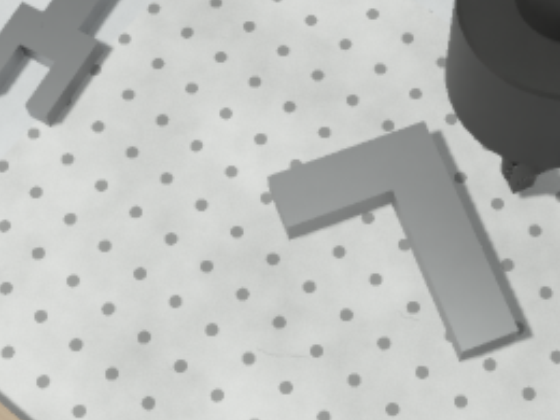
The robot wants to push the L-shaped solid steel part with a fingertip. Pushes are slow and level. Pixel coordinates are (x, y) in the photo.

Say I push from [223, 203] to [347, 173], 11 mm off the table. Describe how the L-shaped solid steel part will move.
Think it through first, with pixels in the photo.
In the photo, it goes mostly right.
The center of mass is at [405, 223].
The push's line passes above the center of mass.
Pushing right, above the center of mass, turns it clockwise.
Answer: It slides, and turns clockwise by about 15° (seen from above).
